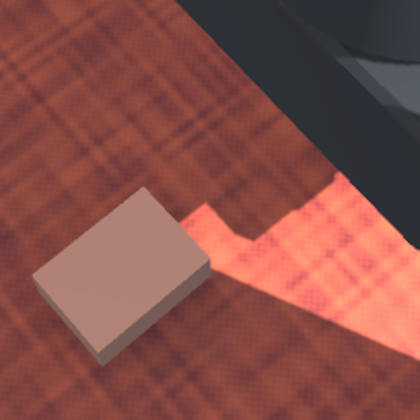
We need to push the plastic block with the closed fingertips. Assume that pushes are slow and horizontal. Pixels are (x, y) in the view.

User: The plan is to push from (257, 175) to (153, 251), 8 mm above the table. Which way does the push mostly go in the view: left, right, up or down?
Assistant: left

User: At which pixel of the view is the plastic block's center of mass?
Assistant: (123, 275)

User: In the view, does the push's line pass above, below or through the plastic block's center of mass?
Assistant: Through it

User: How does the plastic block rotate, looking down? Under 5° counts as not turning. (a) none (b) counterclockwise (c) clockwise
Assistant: a
